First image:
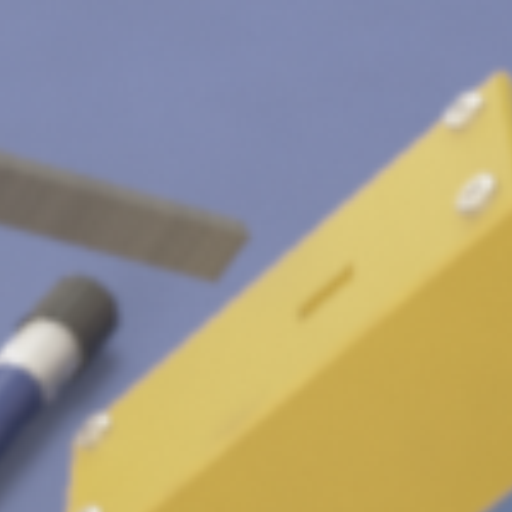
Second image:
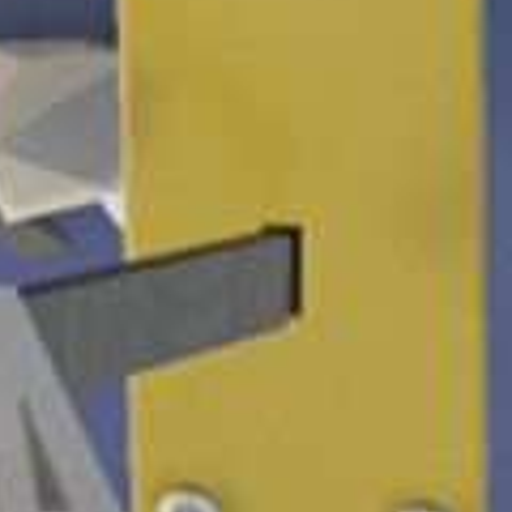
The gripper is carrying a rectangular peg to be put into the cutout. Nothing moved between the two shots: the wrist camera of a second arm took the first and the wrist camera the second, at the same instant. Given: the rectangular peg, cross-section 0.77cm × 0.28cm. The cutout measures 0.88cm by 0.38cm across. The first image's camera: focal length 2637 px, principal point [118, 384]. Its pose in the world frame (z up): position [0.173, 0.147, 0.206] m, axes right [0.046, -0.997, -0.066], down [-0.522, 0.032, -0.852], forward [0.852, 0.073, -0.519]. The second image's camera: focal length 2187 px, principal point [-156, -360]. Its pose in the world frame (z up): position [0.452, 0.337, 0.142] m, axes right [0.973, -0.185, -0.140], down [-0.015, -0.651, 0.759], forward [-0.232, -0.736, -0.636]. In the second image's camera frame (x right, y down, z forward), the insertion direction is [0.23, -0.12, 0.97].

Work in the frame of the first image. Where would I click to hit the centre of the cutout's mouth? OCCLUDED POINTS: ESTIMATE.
[325, 292]

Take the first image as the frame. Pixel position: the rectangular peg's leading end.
[230, 252]

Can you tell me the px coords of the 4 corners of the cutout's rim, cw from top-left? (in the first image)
[298, 307], [352, 261], [353, 277], [299, 323]

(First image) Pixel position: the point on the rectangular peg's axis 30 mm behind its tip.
[16, 193]

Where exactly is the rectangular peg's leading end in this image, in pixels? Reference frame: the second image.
[274, 278]

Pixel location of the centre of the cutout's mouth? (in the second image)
[281, 270]

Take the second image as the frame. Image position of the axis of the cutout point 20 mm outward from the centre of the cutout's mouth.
[272, 366]

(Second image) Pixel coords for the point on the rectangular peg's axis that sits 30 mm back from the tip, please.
[93, 327]

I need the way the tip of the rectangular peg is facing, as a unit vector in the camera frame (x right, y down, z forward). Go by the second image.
[0.61, 0.11, 0.79]

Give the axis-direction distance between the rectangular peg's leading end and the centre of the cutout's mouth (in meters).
0.012 m

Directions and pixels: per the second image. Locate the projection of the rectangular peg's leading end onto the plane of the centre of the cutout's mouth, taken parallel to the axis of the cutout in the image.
[279, 227]

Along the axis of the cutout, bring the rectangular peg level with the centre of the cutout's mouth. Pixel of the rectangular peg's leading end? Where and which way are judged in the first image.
[300, 314]

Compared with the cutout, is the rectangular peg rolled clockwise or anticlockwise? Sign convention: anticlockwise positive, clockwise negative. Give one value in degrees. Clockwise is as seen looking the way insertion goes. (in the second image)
0

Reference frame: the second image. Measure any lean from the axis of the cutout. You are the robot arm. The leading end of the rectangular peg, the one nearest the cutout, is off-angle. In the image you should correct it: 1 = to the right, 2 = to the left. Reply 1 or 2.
2

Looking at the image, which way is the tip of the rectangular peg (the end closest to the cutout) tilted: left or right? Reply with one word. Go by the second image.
right

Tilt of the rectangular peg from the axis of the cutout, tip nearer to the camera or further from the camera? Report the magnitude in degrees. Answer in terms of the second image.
further, 11°

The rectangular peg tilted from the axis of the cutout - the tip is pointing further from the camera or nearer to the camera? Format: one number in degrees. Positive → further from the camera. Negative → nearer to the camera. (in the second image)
11

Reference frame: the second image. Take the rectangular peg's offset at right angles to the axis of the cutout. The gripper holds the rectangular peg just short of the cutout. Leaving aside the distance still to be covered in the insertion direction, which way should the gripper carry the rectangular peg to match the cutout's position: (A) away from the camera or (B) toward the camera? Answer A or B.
A

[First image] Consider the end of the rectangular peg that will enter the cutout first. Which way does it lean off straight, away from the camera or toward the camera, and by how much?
Away from the camera, 19°
